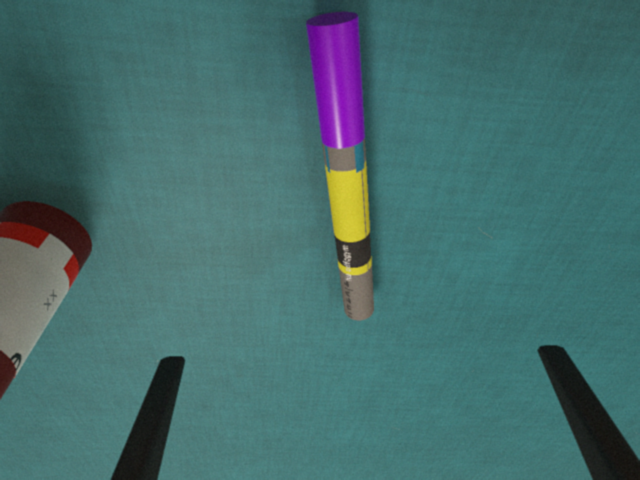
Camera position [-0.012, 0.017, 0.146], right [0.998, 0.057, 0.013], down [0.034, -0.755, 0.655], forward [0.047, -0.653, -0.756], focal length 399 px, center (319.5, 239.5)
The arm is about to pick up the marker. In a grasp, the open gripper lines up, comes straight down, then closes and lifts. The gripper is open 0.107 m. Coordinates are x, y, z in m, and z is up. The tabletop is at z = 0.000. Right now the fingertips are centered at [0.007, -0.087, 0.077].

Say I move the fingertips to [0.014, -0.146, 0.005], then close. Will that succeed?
Yes
